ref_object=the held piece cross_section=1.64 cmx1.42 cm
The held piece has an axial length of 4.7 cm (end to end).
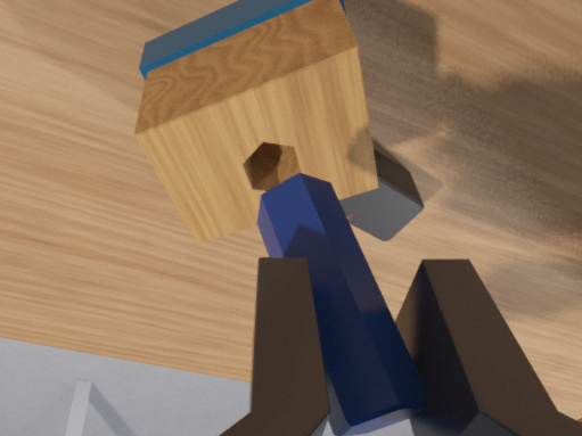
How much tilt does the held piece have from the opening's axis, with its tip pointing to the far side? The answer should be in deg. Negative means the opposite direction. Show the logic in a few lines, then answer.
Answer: If it were straight, the held piece would be seen about 37° from end-on
It's seen about 53° from end-on
Its back end leans 53 - 37 = 16° to the far side, so its tip points to the near side
So: -16
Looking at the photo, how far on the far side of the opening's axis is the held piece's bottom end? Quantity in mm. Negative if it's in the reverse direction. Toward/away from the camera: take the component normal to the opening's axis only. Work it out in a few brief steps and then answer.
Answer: Tip at [291, 200], opening at [272, 168]
Gap along the axis ≈ 36.0 mm
Pushed straight in, it lands at [278, 110]
Its miss has a component of 56.1 px to the near side
Scale that way ≈ 3.61 px/mm
Offset = 56.1 / 3.61 = 15.5 mm
So: -15.5
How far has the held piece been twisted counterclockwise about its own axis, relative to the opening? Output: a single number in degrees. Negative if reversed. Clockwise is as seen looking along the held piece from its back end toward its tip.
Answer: -22
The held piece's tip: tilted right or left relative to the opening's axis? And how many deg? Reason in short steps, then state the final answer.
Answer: Tip at [291, 200]
30 mm back along its center line: [344, 331]
If it were straight, that would be at [308, 315]
The difference has a component of 36.5 px right
At about 6.04 px/mm, that's 36.5 / 6.04 = 6.0 mm
Its back end leans asin(6.0 / 30) = 12° that way, so its tip points left
So: 12° left
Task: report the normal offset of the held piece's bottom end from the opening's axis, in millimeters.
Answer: 15.9
